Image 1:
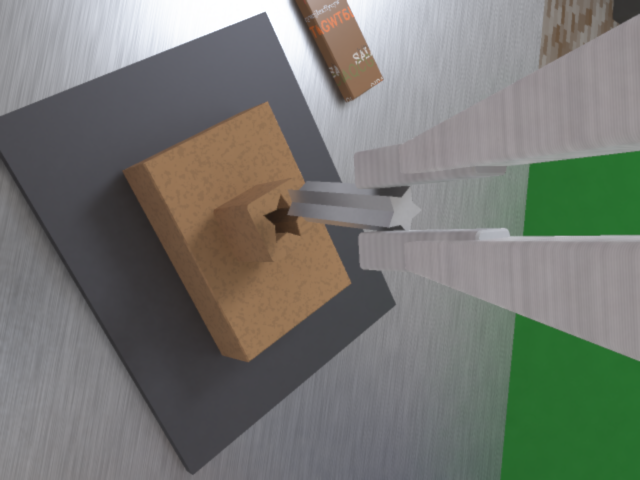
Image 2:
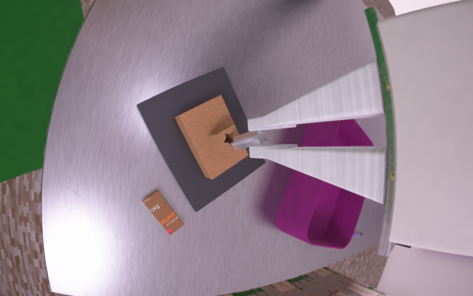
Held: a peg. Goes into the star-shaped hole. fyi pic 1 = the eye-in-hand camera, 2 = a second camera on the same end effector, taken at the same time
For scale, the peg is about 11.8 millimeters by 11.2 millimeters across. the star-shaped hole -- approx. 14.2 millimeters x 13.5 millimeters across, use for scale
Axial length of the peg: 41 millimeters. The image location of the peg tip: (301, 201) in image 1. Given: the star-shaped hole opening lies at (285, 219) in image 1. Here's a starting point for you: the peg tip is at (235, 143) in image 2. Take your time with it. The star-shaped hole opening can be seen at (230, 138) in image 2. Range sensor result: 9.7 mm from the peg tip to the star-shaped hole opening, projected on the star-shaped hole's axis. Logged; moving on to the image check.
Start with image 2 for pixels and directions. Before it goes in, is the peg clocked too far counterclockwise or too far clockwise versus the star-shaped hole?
clockwise
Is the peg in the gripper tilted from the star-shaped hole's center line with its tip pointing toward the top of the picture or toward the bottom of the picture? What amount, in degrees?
Down, 7°
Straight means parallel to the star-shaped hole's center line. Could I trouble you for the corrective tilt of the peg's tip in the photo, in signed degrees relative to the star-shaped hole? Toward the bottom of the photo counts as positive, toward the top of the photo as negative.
-7°
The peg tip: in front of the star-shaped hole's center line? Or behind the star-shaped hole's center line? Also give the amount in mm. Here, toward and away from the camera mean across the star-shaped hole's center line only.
Behind, 0.4 mm
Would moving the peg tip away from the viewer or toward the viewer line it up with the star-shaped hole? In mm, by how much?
Toward, 0.4 mm
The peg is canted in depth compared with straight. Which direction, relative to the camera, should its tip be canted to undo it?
Toward the camera
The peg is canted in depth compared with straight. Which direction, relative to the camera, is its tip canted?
Away from the camera
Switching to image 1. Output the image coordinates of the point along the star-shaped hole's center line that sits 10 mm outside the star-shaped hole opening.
(303, 217)
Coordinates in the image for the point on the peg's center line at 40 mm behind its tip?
(401, 210)
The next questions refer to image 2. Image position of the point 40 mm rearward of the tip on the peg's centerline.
(261, 136)
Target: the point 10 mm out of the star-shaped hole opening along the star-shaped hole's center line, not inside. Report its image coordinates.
(235, 138)
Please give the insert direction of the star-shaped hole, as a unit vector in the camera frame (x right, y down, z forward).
[-0.50, -0.03, 0.86]
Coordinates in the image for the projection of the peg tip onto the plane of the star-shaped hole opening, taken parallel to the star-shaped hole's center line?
(230, 143)
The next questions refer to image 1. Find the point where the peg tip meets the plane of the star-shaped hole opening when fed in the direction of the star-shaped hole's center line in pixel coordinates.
(283, 204)
